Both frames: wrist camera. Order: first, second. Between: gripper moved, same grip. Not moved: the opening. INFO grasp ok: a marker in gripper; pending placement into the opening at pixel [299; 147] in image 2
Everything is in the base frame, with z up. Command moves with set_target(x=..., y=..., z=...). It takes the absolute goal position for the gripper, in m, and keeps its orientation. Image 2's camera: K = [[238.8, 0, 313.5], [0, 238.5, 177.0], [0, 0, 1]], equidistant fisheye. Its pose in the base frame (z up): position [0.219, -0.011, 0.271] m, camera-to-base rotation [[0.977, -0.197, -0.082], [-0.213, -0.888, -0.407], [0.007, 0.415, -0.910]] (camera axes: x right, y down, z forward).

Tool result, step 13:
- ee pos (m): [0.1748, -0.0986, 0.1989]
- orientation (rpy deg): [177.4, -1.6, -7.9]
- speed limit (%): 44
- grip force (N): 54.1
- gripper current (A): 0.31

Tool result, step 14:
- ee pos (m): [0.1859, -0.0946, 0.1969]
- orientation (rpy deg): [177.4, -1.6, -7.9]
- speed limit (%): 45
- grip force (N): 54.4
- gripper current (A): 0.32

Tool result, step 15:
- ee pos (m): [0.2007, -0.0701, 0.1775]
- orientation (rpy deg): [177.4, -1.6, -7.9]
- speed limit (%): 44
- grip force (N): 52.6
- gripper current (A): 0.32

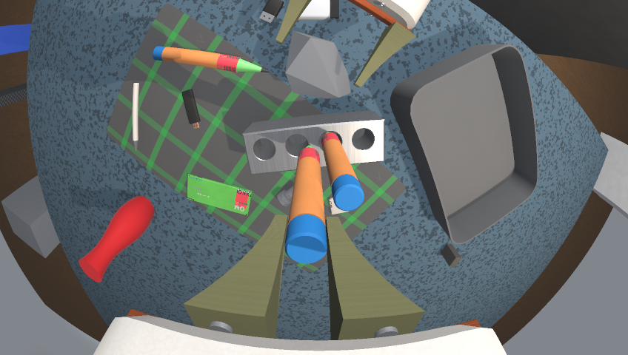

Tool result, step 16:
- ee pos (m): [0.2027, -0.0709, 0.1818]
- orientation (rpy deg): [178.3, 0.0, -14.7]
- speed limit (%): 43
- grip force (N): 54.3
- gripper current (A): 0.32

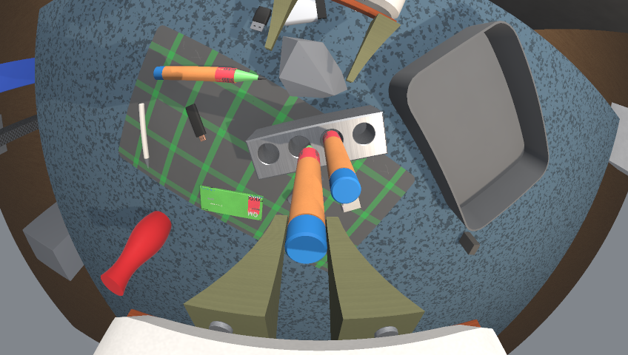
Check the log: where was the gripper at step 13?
[0.1748, -0.0986, 0.1989]
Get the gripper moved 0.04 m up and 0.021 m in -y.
set_target(x=0.2027, y=-0.0919, z=0.2218)
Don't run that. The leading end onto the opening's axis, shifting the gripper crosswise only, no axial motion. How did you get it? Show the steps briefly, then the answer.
Now at [0.2027, -0.0709, 0.1818]
Move by [-0.0102, -0.0015, 0.0000]
x: 0.2027 - 0.0102 = 0.1925
y: -0.0709 - 0.0015 = -0.0724
z: 0.1818 + 0.0000 = 0.1818
So: set_target(x=0.1925, y=-0.0724, z=0.1818)
